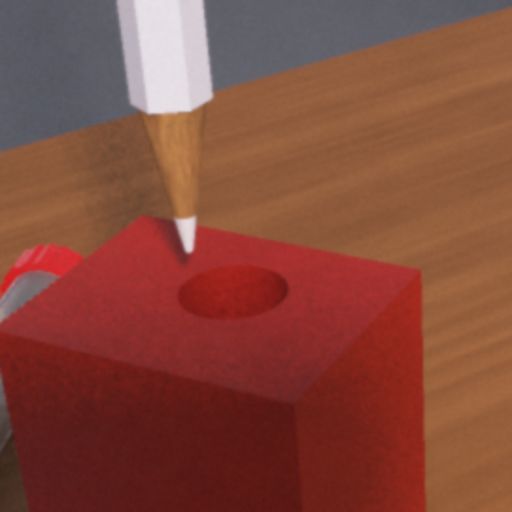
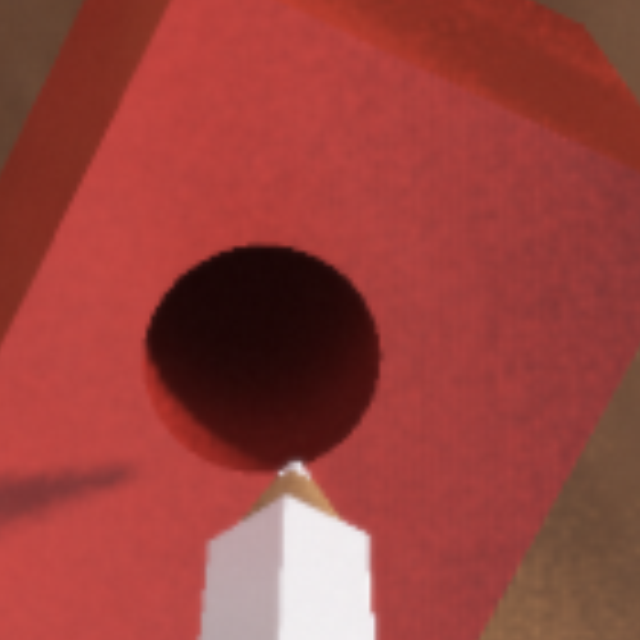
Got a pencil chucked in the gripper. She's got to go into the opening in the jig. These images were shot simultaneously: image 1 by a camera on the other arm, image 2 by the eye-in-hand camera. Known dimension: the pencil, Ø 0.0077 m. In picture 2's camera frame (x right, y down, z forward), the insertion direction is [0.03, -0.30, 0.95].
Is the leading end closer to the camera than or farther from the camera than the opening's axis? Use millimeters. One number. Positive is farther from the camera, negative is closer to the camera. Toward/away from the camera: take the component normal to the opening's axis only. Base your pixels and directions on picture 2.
3.9
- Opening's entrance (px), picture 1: (232, 291)
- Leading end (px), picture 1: (189, 250)
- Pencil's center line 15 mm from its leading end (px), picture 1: (171, 102)
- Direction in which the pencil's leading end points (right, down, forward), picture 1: [0.06, 0.85, 0.52]
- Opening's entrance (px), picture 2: (261, 360)
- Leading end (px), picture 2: (294, 469)
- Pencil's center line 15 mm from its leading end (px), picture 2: (290, 579)
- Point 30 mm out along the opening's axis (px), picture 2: (297, 566)
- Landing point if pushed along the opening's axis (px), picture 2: (287, 435)
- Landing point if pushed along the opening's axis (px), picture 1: (194, 299)
